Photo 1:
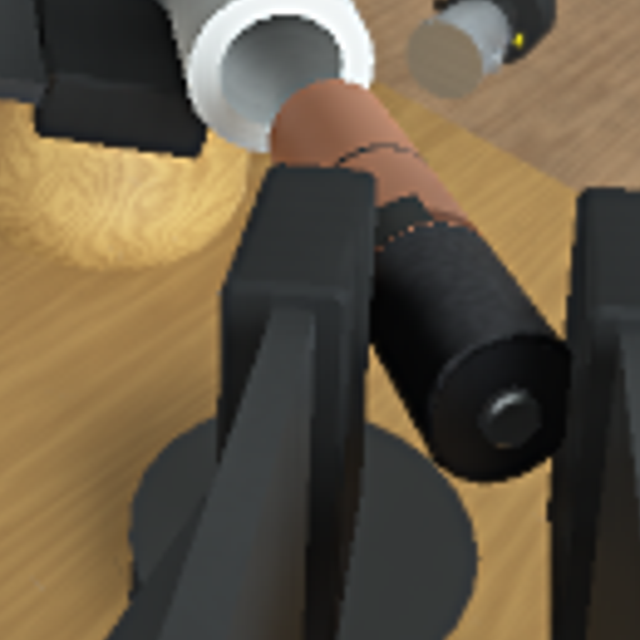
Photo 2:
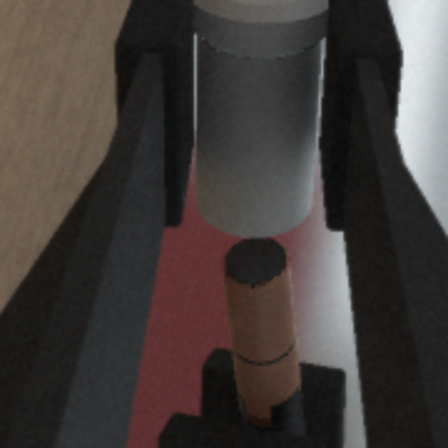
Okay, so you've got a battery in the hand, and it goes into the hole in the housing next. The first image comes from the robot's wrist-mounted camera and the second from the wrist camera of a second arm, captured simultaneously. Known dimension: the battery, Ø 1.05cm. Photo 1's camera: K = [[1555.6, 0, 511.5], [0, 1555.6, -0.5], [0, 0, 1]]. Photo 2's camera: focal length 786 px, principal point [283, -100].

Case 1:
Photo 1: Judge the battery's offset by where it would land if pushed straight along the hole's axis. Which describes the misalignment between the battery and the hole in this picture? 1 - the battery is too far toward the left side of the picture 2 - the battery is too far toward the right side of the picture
2
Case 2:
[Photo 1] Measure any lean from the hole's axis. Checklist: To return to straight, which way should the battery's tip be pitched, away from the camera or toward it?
The tip should be pitched 5° toward the camera.
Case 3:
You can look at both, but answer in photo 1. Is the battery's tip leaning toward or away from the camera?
It's leaning away from the camera.
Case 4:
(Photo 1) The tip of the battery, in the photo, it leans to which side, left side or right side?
left
